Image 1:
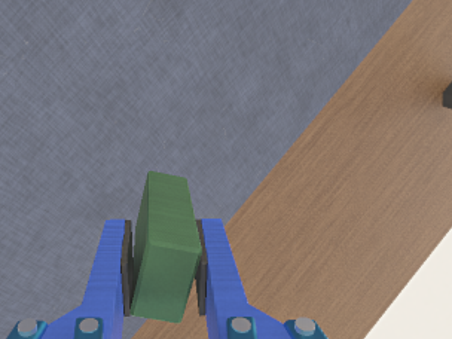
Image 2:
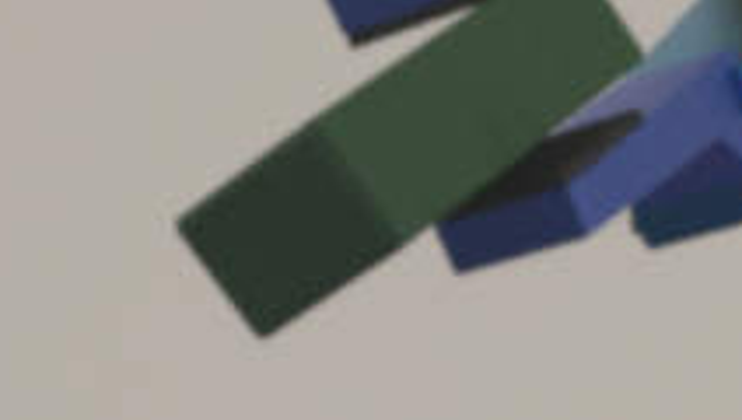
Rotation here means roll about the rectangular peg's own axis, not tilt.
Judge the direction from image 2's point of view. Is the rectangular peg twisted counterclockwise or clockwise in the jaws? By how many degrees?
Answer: Counterclockwise, 13 deg
